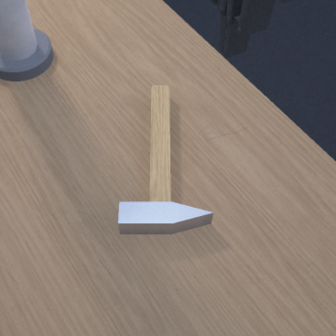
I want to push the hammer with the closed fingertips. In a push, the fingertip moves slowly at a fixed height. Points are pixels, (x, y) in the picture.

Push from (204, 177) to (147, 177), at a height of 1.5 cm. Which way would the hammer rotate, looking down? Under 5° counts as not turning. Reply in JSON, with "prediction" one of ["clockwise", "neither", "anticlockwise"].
{"prediction": "anticlockwise"}
